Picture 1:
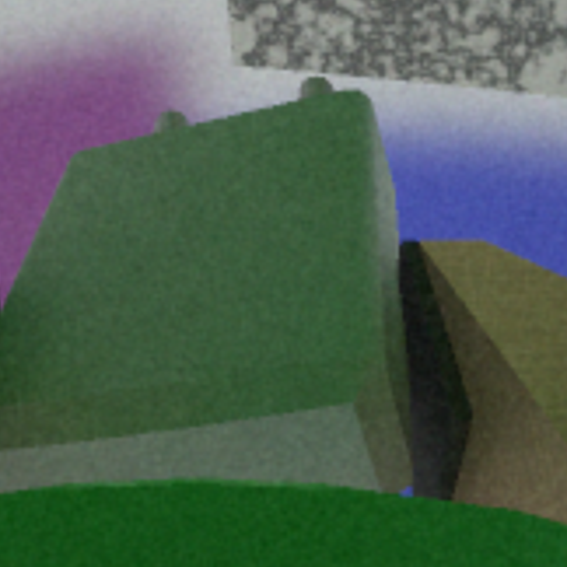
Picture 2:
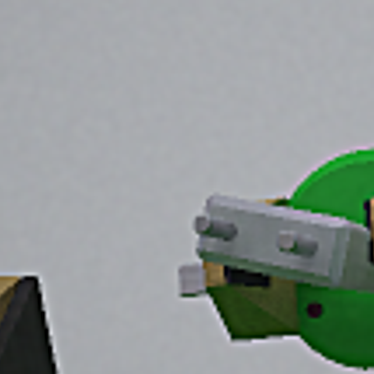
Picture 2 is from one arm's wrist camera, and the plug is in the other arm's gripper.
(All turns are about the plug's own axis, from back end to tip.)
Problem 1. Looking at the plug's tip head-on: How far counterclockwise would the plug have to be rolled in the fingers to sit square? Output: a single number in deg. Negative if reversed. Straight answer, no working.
18

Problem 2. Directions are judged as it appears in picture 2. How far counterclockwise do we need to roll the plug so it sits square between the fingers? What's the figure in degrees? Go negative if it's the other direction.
18
